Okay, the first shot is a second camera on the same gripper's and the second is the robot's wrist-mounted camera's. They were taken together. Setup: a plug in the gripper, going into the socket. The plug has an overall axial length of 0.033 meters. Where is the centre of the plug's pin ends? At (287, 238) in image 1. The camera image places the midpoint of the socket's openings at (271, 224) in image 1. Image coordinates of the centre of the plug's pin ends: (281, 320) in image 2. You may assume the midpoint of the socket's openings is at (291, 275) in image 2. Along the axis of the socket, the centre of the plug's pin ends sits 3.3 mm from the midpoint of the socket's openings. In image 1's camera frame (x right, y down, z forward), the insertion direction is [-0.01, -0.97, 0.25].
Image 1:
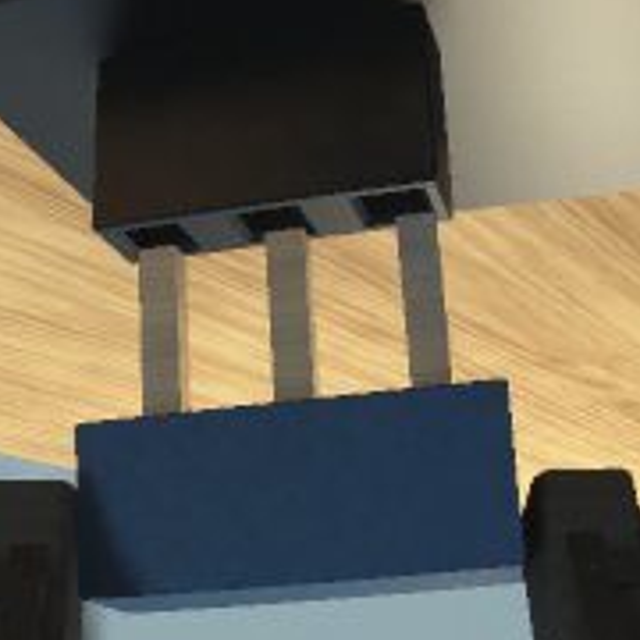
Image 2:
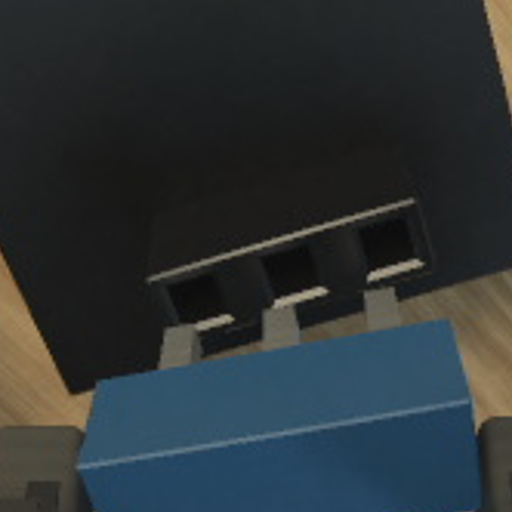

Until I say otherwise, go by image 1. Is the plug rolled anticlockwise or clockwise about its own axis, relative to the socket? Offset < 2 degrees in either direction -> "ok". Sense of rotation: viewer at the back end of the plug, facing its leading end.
Clockwise
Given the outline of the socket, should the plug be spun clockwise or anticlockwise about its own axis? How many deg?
Anticlockwise, 6 degrees
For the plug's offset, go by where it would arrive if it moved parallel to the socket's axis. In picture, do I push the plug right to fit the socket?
No
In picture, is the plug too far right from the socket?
Yes
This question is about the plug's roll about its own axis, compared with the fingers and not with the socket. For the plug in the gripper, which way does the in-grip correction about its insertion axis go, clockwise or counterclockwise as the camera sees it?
clockwise
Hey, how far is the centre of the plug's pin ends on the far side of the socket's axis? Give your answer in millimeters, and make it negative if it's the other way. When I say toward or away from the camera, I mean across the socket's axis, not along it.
-4.3
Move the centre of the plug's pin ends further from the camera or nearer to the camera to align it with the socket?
Further
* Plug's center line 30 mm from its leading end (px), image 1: (307, 562)
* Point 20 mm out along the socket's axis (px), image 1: (275, 425)
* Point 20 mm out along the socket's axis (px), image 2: (301, 363)
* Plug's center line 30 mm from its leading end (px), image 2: (283, 473)
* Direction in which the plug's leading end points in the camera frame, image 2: [0.03, -0.53, 0.85]
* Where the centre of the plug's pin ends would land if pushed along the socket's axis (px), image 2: (280, 307)
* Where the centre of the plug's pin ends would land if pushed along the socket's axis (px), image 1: (286, 205)
